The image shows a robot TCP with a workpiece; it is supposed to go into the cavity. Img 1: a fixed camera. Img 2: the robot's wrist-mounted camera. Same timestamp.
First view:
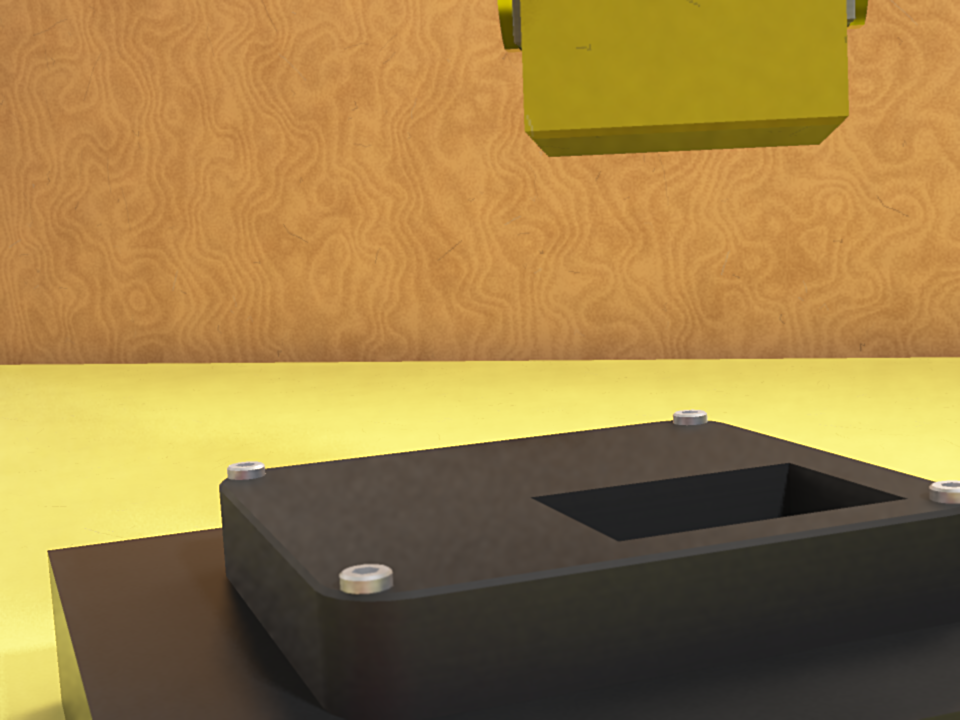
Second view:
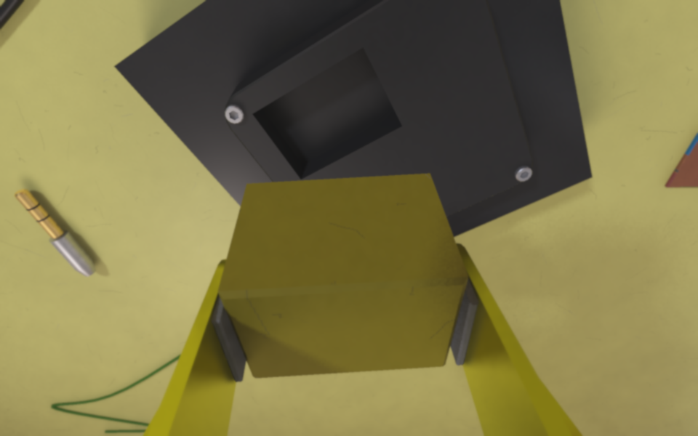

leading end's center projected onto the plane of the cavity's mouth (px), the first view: (697, 486)
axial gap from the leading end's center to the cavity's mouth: 51.7 mm
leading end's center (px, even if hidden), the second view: (341, 223)
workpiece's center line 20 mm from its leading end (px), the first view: (679, 5)
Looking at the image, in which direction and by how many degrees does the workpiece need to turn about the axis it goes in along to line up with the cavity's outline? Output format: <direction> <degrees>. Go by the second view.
counterclockwise 26.7
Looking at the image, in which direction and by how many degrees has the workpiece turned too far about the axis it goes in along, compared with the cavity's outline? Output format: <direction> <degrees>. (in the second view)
clockwise 26.7
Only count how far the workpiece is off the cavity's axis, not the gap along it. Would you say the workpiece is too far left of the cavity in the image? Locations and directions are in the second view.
No
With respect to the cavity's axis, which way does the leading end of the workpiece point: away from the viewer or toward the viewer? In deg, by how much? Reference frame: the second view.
toward, 4.6 deg
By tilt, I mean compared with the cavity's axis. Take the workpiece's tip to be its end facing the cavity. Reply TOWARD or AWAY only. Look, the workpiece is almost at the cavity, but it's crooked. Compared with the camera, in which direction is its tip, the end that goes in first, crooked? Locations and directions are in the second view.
TOWARD
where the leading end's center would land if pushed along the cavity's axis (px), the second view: (335, 141)
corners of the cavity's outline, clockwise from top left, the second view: (252, 114), (363, 47), (402, 126), (300, 179)
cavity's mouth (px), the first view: (712, 498)
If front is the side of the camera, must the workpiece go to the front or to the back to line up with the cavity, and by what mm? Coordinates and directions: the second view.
To the front, 8.5 mm.
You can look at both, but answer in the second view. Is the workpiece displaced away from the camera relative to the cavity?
Yes
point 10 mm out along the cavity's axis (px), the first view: (710, 430)
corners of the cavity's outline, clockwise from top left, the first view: (530, 497), (789, 462), (908, 498), (618, 541)
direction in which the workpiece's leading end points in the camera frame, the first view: [0.03, 1.00, 0.04]
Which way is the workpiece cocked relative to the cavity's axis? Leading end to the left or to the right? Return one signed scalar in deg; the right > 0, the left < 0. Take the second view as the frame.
0.7
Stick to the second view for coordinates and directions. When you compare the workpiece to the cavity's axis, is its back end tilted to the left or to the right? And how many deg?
left, 0.7 deg
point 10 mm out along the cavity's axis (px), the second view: (329, 131)
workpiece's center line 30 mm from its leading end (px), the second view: (346, 318)
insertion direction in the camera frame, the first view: [0.06, 0.99, 0.12]
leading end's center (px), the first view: (683, 142)
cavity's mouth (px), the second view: (328, 120)
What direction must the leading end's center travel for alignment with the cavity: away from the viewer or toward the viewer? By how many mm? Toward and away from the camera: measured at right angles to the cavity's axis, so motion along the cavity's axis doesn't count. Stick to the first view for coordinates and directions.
toward, 8.5 mm
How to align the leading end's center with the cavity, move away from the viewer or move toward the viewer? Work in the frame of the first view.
toward
